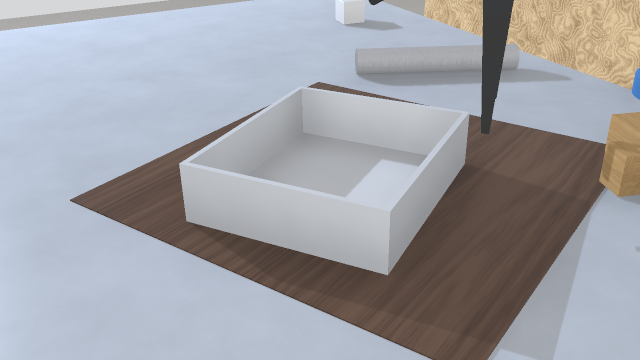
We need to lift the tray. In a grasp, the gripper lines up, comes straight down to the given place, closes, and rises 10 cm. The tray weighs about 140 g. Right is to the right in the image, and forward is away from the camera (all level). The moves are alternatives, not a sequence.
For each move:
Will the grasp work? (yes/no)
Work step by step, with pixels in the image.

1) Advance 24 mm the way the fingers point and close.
Open fingertips: (482, 163) and (489, 128)
Their height above the table: 21 mm
Way in: clear.
Between the pads: nothing. They close 12 mm to the side of it.
Answer: no

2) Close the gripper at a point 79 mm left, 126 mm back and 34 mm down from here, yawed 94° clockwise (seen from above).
Open fingertips: (338, 246) and (448, 268)
Their height above the table: 11 mm
Way in: a finger hits the tray at (337, 199).
Answer: no

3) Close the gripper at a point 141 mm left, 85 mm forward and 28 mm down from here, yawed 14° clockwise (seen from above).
Open fingertips: (271, 122) and (312, 98)
Their height above the table: 17 mm
Way in: clear.
Between the pads: nothing. They close 8 mm to the side of it.
Answer: no
